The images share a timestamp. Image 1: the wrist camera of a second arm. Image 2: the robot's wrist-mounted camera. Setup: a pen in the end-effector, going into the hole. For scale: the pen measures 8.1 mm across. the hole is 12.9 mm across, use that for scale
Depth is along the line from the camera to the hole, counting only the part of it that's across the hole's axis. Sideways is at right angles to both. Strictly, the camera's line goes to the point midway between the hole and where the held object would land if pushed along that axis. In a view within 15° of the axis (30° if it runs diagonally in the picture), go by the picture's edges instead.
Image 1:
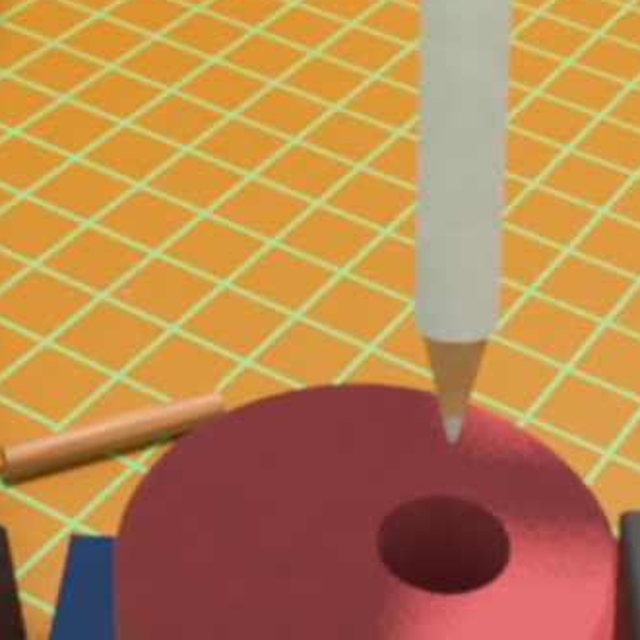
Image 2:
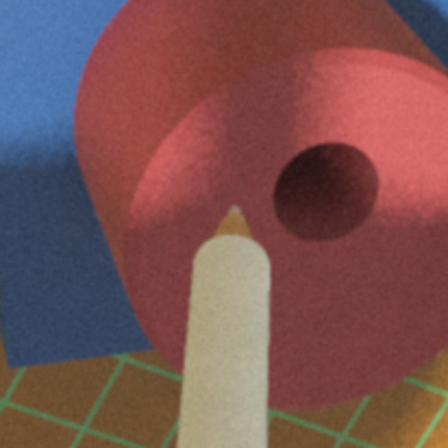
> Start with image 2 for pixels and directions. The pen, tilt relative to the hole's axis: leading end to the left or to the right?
Right
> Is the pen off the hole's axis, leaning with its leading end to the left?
No
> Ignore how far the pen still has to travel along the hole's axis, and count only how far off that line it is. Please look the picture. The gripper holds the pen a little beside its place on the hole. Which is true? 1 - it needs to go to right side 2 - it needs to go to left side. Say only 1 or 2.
1
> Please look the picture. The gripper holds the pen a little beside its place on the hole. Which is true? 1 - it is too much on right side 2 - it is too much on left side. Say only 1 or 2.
2
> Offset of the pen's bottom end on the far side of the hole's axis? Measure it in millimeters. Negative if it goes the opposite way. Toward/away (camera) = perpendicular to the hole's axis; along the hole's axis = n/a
-6
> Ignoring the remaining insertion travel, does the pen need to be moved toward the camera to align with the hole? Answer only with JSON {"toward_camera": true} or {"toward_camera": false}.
{"toward_camera": false}
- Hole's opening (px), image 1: (443, 543)
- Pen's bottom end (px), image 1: (452, 440)
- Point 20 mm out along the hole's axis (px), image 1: (462, 385)
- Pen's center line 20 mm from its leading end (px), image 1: (458, 252)
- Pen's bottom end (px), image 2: (234, 208)
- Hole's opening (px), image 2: (326, 192)
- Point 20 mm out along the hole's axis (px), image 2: (378, 274)
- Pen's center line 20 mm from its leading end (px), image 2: (229, 305)
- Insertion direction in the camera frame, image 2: [-0.27, -0.49, 0.83]
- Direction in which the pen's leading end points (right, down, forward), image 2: [-0.01, -0.55, 0.84]
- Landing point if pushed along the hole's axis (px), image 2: (229, 198)
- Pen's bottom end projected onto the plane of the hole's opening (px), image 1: (449, 459)
